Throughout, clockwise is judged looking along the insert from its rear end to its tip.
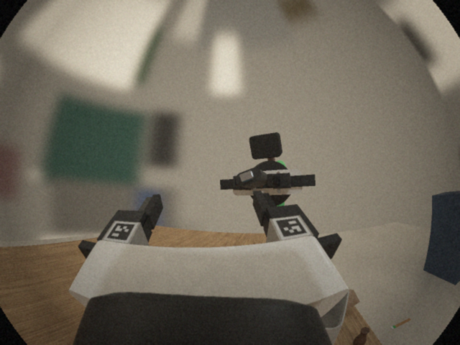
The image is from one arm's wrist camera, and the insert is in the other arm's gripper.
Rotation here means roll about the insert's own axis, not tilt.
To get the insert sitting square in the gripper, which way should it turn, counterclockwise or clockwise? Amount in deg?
counterclockwise, 17.4°
